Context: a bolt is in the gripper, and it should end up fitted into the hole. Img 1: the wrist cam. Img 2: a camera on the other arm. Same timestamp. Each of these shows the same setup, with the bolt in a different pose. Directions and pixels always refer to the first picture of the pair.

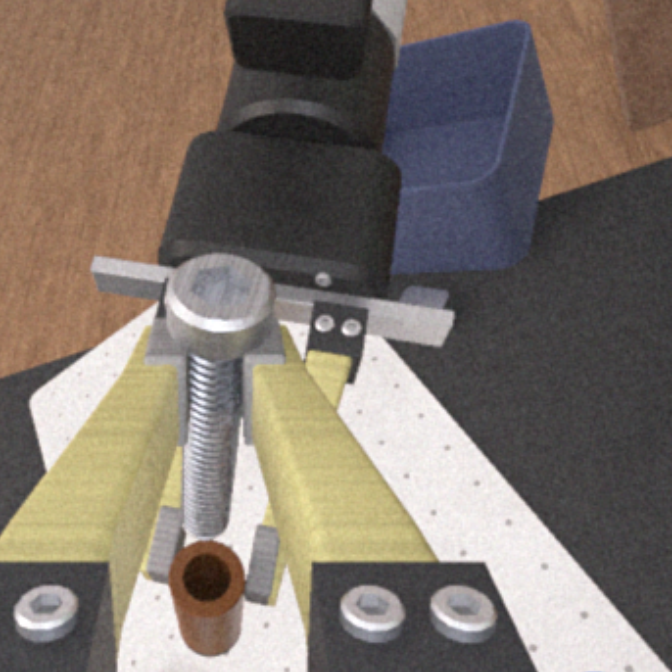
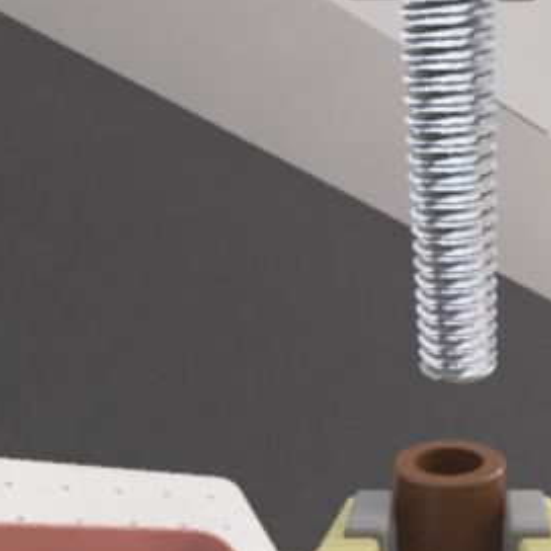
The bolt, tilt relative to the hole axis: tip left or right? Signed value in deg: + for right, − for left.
-4
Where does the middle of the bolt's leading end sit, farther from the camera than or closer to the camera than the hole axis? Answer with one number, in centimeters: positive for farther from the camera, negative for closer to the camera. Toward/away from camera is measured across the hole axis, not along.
0.9
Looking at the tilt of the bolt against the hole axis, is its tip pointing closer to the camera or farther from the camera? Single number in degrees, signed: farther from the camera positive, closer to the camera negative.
-10
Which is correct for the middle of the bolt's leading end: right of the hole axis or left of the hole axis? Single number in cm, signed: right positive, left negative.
0.1
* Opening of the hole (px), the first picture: (206, 577)

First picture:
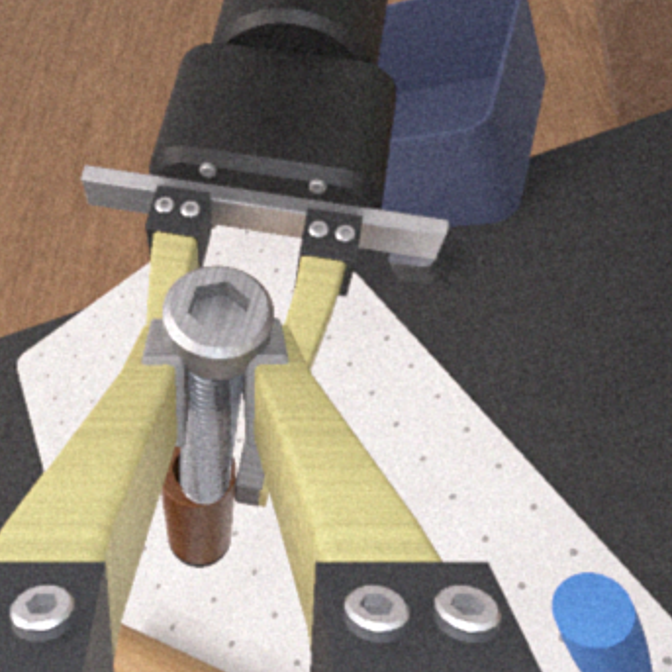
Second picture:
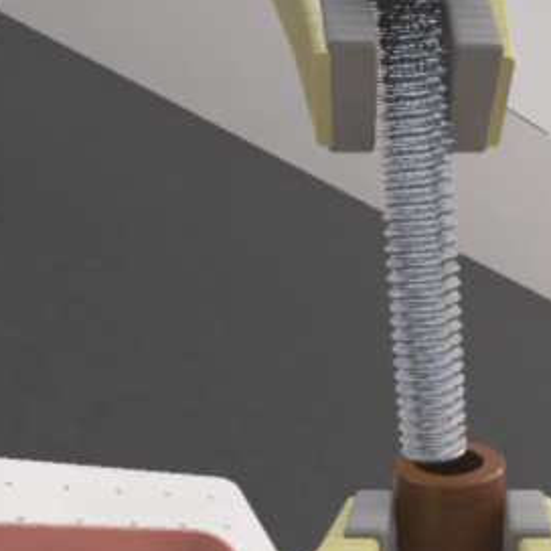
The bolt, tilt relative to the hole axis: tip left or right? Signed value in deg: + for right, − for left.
-2
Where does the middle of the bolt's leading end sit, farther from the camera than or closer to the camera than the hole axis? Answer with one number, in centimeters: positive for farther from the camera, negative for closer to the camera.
-0.4
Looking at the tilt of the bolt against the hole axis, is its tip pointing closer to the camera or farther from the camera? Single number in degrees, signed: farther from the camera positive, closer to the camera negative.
0
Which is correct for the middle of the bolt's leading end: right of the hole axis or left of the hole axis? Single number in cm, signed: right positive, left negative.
0.2
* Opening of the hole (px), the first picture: (197, 468)

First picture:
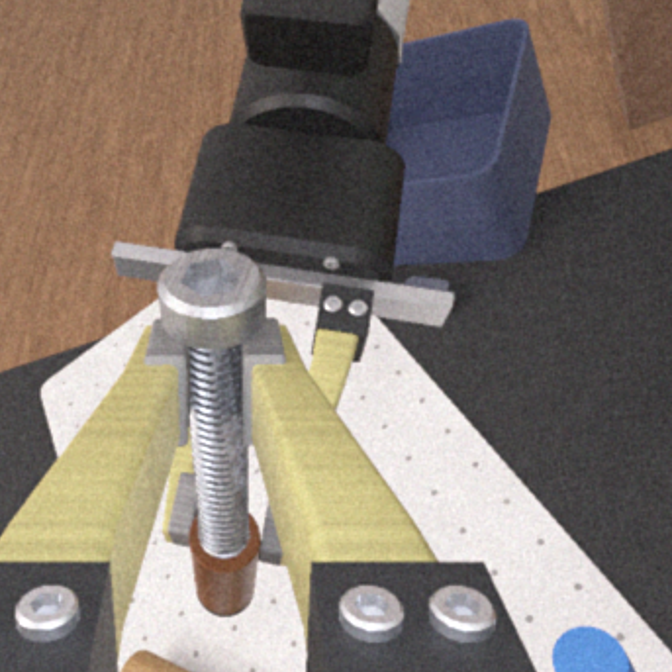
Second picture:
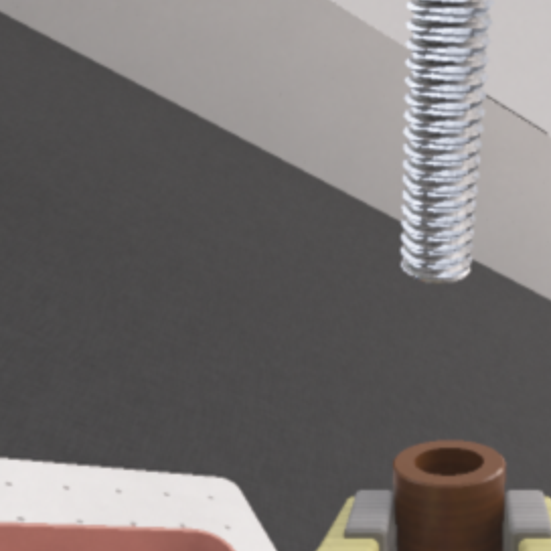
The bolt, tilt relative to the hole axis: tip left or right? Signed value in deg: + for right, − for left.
1
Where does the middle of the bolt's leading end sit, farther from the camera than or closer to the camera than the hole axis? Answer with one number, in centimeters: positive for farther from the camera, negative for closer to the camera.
-1.0
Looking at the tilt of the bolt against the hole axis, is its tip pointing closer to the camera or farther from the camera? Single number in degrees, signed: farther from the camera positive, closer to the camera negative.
-16
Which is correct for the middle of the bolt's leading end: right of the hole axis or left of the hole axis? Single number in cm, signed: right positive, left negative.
0.0
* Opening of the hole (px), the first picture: (224, 536)
